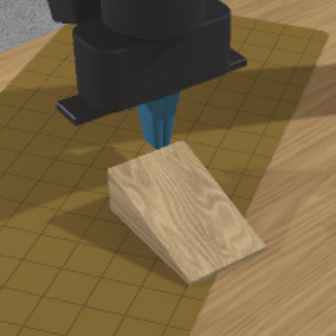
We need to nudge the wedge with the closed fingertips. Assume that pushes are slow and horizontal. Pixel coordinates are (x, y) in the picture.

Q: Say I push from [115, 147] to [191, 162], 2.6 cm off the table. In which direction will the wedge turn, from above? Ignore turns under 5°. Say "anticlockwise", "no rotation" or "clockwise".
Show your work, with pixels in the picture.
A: In the picture, it goes mostly right.
The center of mass is at [175, 205]. Projected to the push's height, it's at [175, 187].
The push's line passes above the center of mass.
Pushing right, above the center of mass, turns it clockwise.
Answer: clockwise
